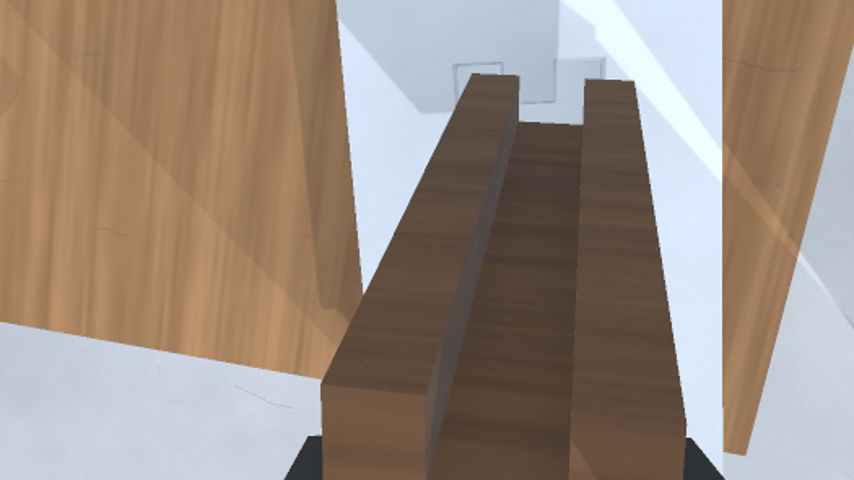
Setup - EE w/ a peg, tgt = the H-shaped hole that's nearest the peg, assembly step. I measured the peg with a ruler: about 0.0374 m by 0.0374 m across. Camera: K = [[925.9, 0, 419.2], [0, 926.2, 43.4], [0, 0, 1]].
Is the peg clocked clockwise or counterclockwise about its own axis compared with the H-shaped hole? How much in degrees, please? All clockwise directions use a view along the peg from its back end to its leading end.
clockwise, 4 degrees
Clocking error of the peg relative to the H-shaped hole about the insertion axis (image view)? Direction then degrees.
CW 4 deg
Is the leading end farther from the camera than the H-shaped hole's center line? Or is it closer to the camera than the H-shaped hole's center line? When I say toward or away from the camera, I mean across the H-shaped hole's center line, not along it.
closer
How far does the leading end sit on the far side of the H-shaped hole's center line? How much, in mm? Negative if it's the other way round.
-3.1
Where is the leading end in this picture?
(549, 153)
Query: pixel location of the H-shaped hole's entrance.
(531, 132)
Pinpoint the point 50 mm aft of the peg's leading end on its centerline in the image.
(536, 245)
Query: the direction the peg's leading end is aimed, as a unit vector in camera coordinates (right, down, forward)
[0.18, -0.23, 0.96]
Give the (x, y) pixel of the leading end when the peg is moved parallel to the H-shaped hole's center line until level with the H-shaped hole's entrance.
(544, 120)
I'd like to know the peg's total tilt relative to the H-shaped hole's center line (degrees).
6 degrees
